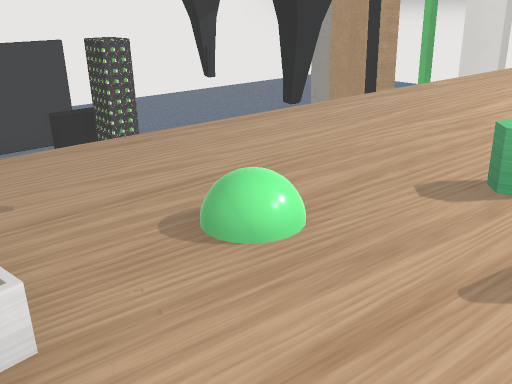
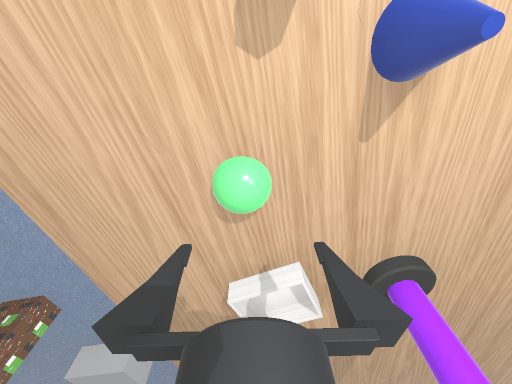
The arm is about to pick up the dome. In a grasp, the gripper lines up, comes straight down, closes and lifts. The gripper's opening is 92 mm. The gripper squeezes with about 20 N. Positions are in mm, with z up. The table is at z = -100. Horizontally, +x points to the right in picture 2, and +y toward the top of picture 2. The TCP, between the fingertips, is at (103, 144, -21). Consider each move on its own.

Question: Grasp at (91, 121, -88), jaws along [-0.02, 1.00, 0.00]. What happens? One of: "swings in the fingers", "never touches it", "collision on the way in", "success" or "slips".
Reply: collision on the way in

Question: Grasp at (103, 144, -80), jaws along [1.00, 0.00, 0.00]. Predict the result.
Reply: It slips out of the fingers as they lift.

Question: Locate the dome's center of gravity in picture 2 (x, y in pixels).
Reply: (241, 189)

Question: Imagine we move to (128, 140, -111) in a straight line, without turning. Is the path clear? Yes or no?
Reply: No

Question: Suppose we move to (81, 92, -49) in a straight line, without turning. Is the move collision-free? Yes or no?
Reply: Yes

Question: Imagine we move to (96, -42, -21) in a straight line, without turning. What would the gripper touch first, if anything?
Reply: Nothing
